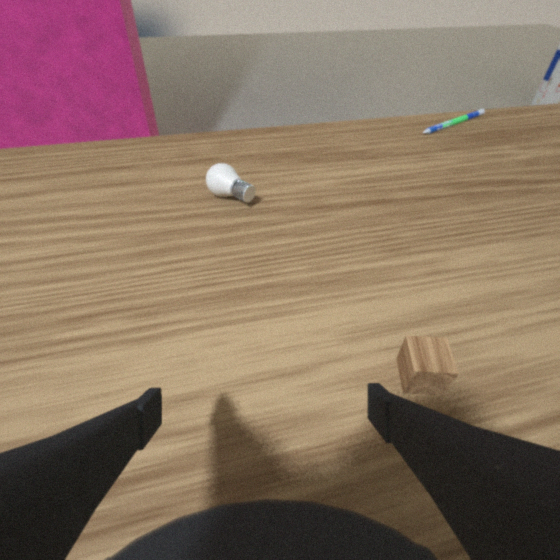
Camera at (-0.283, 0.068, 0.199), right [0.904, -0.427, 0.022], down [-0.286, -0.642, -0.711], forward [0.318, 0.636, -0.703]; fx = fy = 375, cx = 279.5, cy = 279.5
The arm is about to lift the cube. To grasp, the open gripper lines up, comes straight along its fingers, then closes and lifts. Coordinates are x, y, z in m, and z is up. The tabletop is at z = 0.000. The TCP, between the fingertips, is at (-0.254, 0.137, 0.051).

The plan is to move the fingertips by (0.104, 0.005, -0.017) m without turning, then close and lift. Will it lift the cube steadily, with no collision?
No

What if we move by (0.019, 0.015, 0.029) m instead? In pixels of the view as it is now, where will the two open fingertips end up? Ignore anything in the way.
(187, 321) and (397, 318)

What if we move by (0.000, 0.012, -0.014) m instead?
(162, 398) and (347, 394)

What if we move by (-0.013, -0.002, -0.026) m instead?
(145, 449) and (335, 443)
